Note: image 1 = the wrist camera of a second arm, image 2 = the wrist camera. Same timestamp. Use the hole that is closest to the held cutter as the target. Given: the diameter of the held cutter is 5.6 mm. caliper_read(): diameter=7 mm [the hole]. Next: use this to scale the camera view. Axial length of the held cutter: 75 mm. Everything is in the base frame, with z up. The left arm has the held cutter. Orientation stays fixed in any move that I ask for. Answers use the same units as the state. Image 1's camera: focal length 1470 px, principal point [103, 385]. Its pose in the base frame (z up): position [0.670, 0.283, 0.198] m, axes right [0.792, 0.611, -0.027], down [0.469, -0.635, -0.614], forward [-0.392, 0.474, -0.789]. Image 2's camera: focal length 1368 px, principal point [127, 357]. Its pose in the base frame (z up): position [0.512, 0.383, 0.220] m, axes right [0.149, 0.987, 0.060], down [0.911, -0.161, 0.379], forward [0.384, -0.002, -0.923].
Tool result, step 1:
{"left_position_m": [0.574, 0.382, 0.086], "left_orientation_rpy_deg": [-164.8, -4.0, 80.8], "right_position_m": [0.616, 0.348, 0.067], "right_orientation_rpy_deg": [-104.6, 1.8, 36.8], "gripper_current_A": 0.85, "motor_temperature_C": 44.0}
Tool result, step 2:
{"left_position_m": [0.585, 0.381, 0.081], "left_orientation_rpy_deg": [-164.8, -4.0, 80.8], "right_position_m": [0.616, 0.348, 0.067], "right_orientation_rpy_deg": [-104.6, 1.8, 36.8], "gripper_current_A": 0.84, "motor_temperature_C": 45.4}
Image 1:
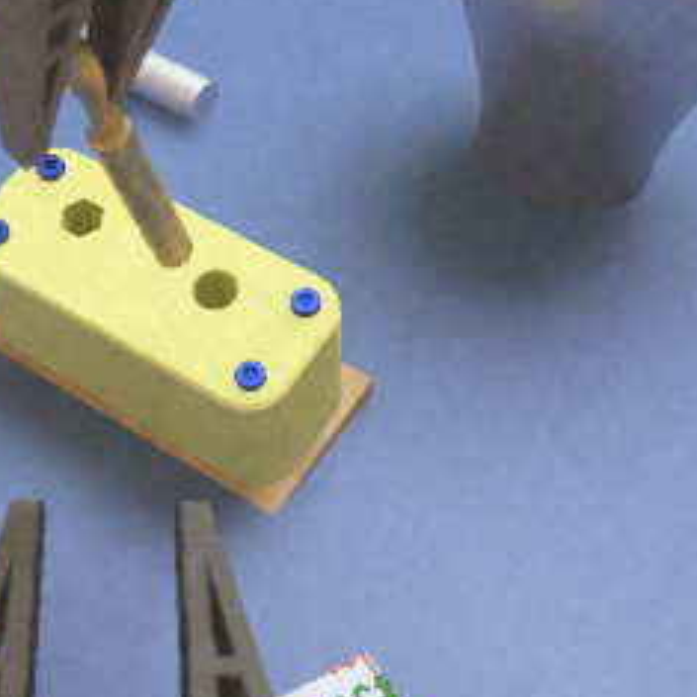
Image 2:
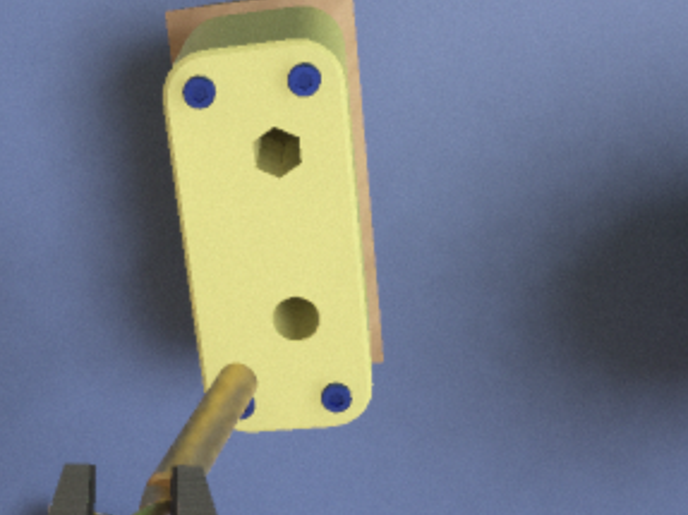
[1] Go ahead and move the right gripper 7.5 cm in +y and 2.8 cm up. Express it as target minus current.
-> [0.000, 0.075, 0.028]
